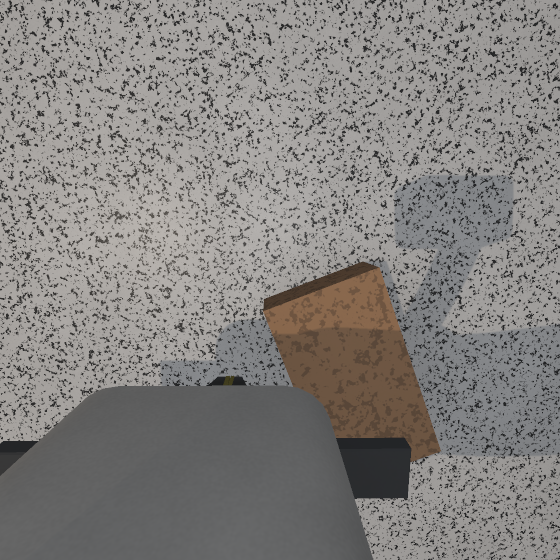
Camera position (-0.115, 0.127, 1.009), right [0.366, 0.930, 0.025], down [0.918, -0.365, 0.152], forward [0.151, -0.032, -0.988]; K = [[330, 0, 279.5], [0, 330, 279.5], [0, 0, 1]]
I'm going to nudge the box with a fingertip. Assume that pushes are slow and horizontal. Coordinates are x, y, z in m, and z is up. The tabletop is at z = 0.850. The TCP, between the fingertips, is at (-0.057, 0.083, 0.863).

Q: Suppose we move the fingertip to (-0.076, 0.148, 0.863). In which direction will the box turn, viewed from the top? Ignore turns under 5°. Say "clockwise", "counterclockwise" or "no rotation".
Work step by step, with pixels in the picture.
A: The push goes from (230, 380) to (346, 292).
In the picture, it goes mostly right.
The center of mass is at (349, 371).
The push's line passes above the center of mass.
Pushing right, above the center of mass, turns it clockwise.
Answer: clockwise
